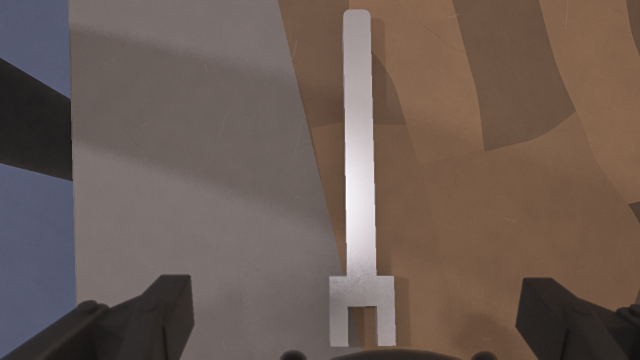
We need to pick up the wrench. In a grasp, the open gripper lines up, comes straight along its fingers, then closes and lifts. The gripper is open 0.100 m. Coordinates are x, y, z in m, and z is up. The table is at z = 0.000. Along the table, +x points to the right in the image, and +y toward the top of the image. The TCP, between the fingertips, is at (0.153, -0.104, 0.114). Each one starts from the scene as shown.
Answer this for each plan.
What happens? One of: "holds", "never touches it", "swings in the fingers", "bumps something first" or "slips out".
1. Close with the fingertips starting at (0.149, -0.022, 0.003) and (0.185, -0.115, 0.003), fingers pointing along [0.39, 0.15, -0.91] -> bumps something first
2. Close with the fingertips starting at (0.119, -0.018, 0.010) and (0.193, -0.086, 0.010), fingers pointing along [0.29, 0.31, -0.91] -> slips out
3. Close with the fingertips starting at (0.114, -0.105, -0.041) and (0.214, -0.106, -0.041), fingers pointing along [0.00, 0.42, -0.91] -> bumps something first
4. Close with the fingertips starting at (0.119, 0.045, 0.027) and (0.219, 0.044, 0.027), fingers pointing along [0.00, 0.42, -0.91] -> never touches it
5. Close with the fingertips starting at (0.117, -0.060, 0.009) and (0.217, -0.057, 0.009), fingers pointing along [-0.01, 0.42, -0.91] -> holds
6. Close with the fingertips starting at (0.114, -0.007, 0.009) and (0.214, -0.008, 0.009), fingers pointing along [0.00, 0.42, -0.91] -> holds
